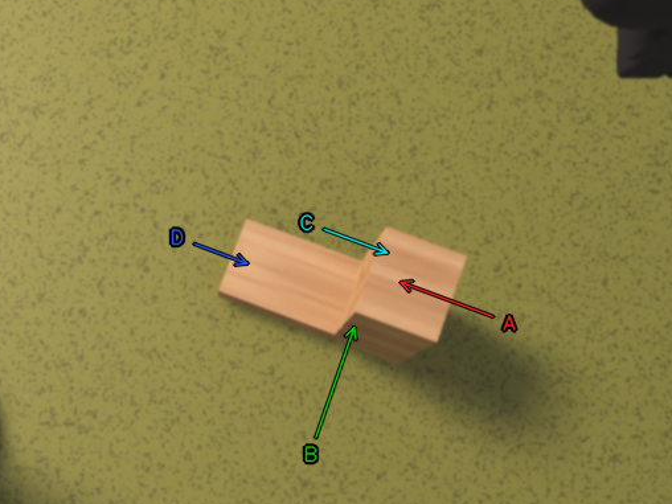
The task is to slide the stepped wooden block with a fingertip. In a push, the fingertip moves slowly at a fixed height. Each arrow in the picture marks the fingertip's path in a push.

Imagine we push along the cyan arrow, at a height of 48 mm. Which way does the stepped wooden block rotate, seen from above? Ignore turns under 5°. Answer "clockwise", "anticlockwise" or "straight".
clockwise

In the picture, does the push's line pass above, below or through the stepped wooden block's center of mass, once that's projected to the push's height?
Above it
